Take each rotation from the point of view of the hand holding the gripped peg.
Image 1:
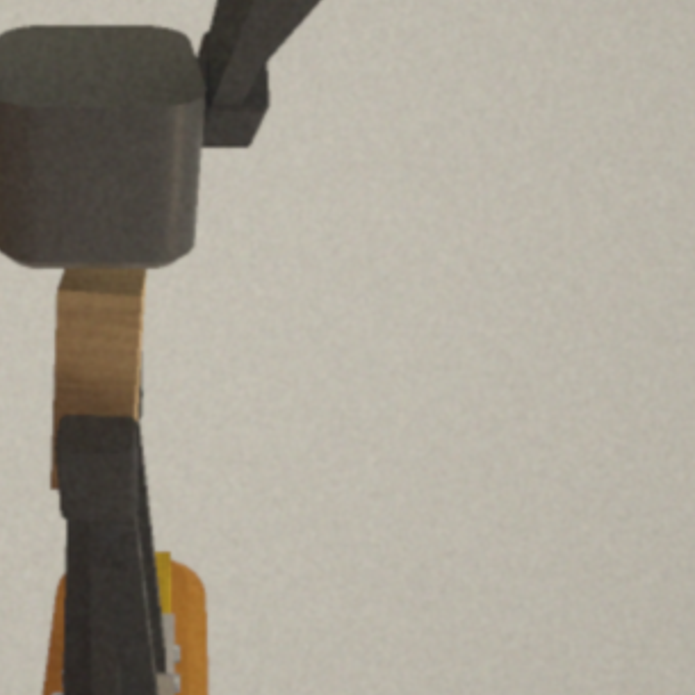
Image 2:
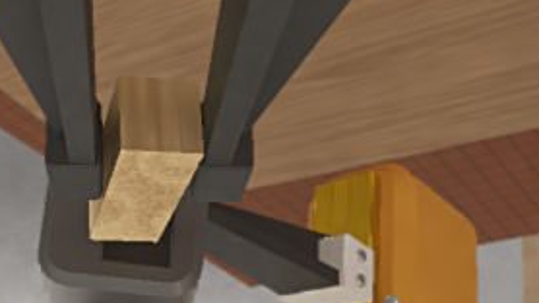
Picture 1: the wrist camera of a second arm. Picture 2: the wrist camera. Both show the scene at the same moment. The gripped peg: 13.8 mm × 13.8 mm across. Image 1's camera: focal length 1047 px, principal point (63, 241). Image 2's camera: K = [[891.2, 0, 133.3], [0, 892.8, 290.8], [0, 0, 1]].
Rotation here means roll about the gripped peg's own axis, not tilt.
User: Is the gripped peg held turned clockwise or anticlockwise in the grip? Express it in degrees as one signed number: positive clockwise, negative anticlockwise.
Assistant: -3
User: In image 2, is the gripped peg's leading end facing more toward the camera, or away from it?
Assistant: Away
